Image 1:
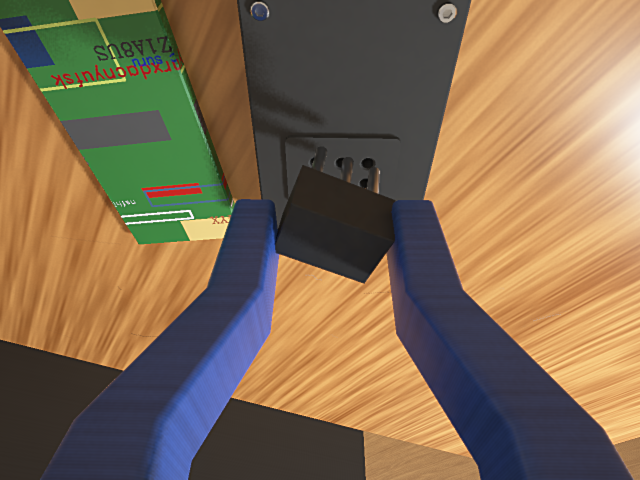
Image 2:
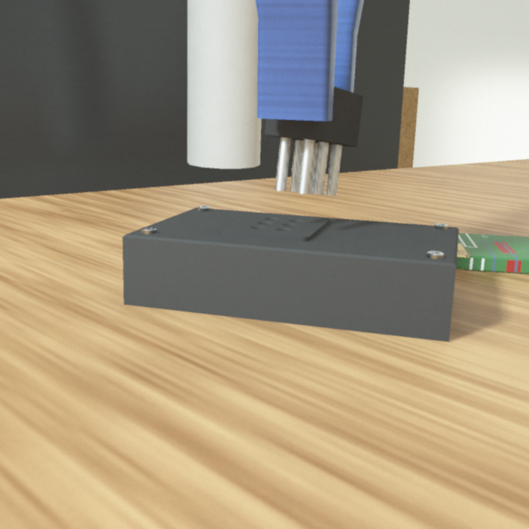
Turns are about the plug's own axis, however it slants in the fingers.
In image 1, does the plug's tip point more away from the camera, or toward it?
Away
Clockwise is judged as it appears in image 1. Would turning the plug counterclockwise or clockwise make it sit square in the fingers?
Counterclockwise
